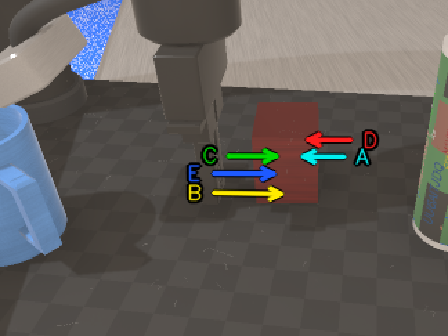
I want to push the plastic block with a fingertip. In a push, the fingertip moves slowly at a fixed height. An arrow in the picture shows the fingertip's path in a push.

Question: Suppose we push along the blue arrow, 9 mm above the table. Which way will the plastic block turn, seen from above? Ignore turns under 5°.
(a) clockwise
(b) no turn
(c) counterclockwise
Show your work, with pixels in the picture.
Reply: The push goes from [213, 173] to [273, 173].
In the picture, it goes mostly right.
The center of mass is at [287, 152]. Projected to the push's height, it's at [288, 173].
The push's line passes through the center of mass.
Pushing right, through the center of mass, slides it with almost no turn.
Answer: b
